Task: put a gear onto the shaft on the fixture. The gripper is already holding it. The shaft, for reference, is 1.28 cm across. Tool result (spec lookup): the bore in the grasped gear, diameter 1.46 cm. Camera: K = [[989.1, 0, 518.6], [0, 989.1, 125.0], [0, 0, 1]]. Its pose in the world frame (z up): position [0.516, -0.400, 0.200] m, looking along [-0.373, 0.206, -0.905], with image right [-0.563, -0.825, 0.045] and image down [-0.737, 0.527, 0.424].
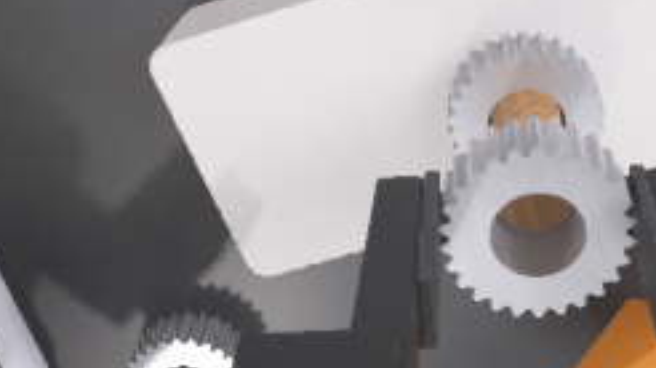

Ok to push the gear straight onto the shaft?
Yes. It's lined up and straight, so push it straight on.
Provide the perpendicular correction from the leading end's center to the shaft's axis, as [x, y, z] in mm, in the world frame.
[-0.4, -0.1, 0.0]
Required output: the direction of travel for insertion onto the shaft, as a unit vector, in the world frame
[0.00, 0.00, -1.00]
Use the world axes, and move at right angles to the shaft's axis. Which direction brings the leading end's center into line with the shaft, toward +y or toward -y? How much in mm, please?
-y, 0.1 mm
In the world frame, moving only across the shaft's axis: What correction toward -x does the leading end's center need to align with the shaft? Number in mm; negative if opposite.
+0.4
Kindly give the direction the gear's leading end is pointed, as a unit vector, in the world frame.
[0.00, -0.01, -1.00]
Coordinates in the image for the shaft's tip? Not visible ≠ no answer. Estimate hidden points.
(535, 196)
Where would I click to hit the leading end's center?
(534, 199)
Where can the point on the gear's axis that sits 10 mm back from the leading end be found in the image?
(537, 231)
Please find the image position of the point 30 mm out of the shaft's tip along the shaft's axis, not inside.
(549, 306)
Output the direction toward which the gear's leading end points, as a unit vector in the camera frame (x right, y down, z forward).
[-0.04, -0.42, 0.90]
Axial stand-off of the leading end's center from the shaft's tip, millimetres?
1.3 mm
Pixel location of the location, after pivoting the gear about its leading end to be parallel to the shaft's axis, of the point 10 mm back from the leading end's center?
(538, 231)
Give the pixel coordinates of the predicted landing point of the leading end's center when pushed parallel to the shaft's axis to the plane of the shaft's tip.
(533, 194)
